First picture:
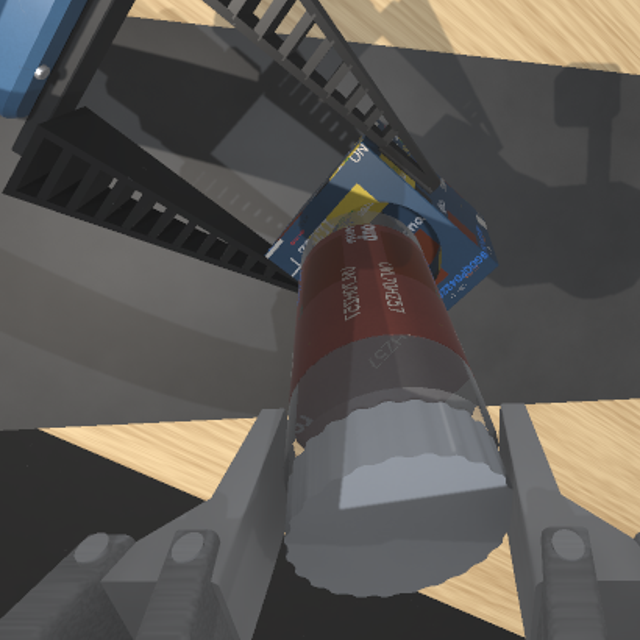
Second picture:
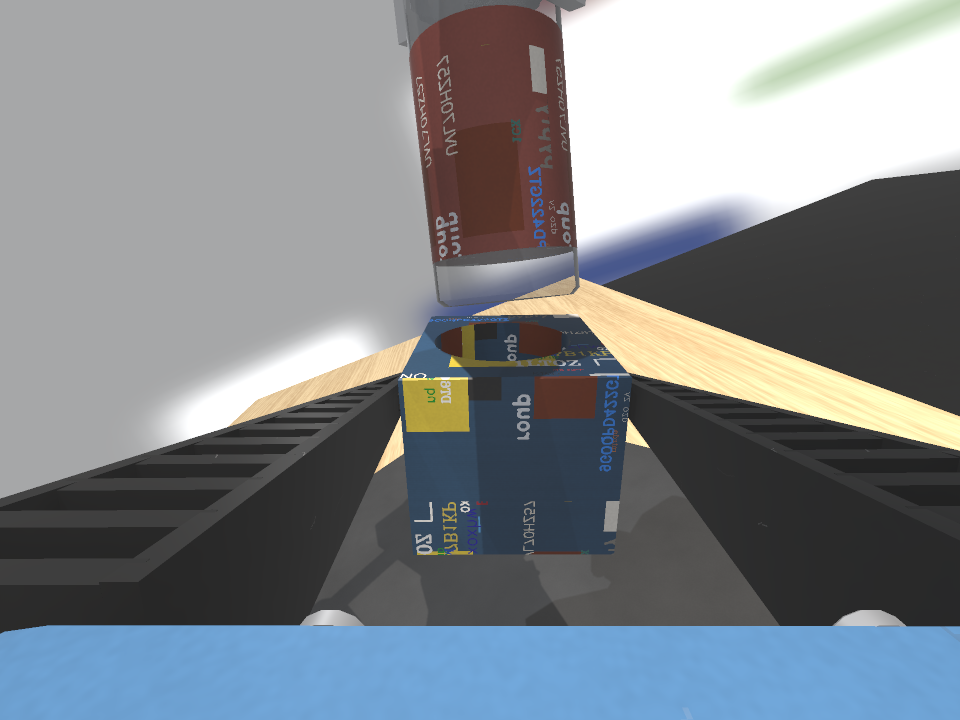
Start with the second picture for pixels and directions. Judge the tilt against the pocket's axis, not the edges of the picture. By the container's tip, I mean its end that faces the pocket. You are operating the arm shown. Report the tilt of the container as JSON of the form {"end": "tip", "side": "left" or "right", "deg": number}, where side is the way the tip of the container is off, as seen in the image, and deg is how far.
{"end": "tip", "side": "right", "deg": 5}
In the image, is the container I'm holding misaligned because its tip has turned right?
Yes
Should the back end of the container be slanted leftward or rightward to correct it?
It should be slanted rightward.
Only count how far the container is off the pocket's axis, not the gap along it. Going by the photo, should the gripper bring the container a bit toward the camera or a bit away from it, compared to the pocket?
A bit away from the camera, 7 mm.
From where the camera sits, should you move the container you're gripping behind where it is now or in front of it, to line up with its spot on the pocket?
Behind
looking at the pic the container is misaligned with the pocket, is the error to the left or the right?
to the right
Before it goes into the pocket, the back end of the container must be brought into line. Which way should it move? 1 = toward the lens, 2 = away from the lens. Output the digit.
1
